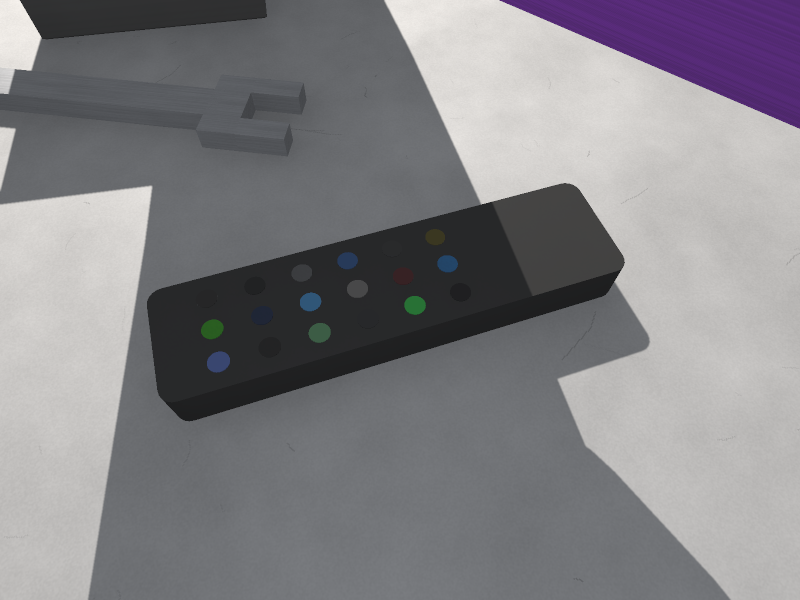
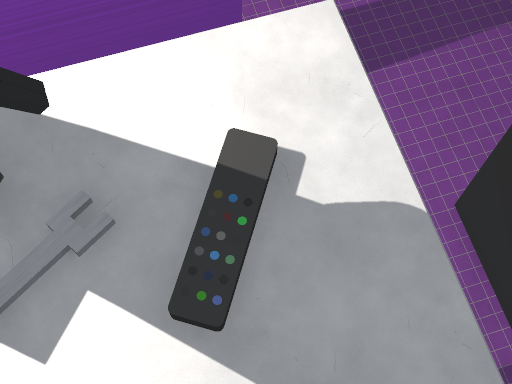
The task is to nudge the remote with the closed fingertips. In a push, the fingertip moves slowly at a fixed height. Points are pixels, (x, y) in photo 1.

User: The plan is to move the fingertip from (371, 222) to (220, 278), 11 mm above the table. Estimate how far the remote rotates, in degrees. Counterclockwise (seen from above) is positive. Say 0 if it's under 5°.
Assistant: 0
